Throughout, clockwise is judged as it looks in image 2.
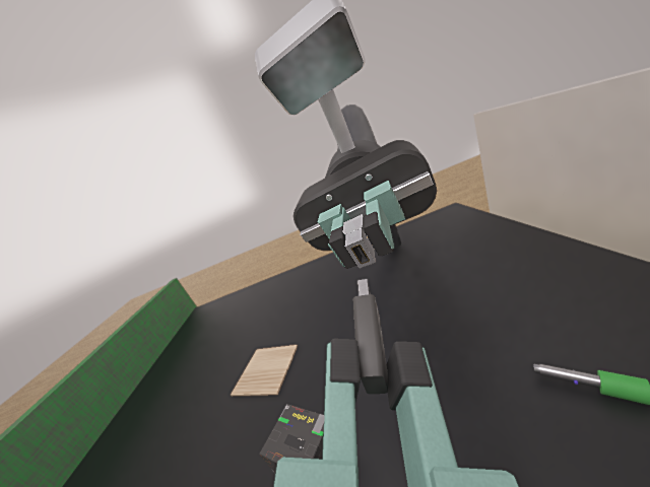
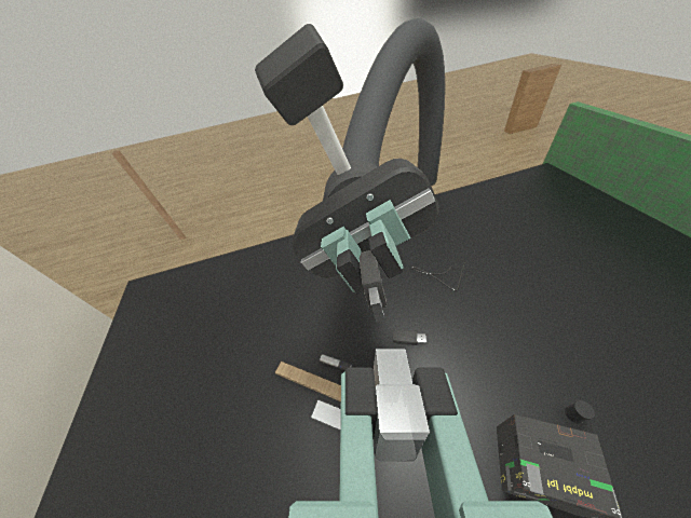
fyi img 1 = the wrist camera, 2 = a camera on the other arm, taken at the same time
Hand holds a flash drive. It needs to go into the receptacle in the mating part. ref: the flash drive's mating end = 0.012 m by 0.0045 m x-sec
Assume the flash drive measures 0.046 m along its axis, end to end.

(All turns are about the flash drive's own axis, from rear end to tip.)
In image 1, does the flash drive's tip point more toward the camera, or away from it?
Away
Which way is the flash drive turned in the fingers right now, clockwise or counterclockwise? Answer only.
Clockwise
